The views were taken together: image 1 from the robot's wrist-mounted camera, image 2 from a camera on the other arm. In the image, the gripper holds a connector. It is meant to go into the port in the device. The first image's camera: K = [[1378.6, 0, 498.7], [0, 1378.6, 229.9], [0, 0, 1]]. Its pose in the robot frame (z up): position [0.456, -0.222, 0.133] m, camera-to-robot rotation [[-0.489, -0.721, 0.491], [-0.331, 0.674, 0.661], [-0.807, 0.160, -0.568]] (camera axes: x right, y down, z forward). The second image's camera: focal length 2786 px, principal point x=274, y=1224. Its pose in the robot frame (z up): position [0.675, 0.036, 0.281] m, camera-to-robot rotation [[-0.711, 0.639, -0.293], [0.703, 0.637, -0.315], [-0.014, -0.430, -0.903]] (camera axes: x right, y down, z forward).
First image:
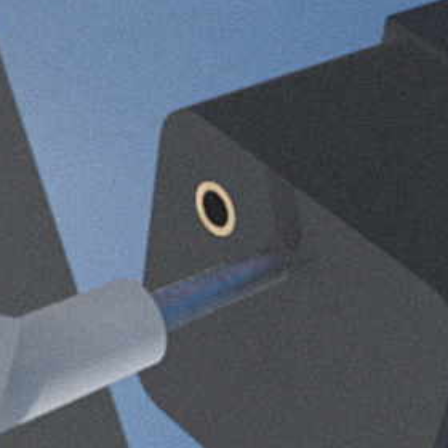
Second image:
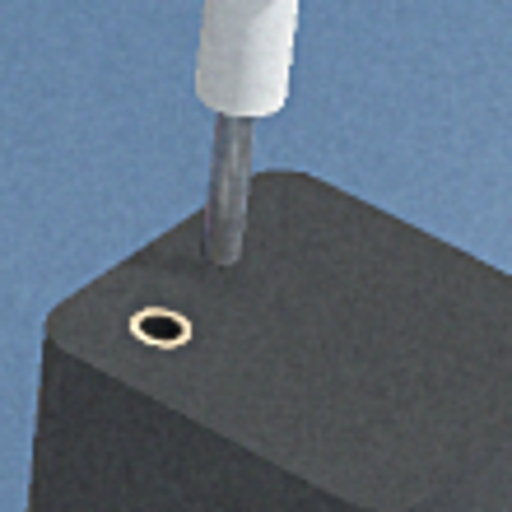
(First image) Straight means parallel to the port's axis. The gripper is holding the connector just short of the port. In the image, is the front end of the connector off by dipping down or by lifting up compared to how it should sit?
down

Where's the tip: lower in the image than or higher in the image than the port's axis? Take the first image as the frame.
lower

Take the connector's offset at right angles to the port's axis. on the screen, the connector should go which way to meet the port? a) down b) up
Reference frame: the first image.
b

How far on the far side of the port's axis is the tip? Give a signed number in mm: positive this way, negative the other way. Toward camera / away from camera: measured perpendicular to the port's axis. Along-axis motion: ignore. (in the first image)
-9.2

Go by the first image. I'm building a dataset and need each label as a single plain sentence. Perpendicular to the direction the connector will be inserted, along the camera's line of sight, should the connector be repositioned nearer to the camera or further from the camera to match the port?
It should be repositioned further from the camera.

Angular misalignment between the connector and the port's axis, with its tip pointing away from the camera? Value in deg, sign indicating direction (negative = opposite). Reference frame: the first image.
-0.7

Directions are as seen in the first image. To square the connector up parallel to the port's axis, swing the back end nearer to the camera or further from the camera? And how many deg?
0.7° nearer
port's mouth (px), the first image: x=215, y=208
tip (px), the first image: x=280, y=261
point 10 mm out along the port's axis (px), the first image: x=141, y=238
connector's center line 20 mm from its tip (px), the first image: x=119, y=328
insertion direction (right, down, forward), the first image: [0.62, -0.32, 0.72]
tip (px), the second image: x=219, y=258
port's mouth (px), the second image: x=161, y=328
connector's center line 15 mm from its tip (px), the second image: x=236, y=120
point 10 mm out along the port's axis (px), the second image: x=173, y=237
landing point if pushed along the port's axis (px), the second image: x=217, y=274
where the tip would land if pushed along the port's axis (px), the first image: x=292, y=255
